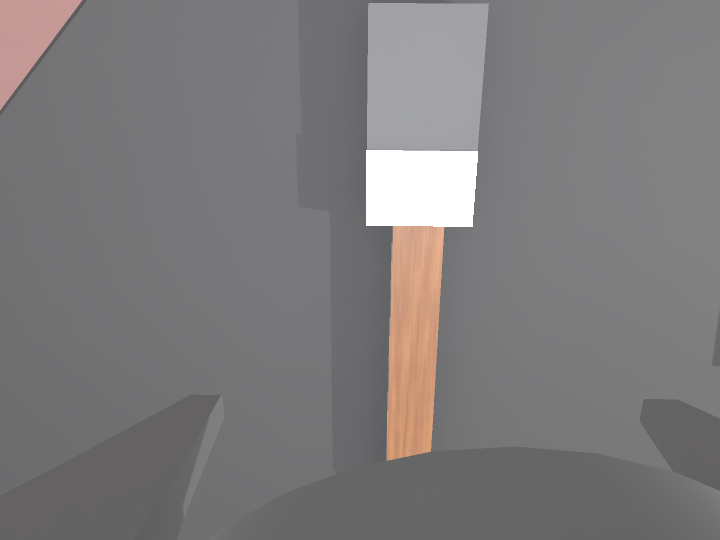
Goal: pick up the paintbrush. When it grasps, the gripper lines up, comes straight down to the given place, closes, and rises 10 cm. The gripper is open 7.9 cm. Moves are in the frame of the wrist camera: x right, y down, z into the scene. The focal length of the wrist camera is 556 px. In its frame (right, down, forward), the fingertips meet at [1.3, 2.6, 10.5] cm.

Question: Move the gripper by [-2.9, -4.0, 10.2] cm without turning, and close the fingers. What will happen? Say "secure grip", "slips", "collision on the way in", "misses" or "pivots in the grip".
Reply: collision on the way in

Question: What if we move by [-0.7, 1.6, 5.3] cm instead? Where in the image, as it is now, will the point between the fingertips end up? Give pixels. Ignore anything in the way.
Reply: [380, 418]
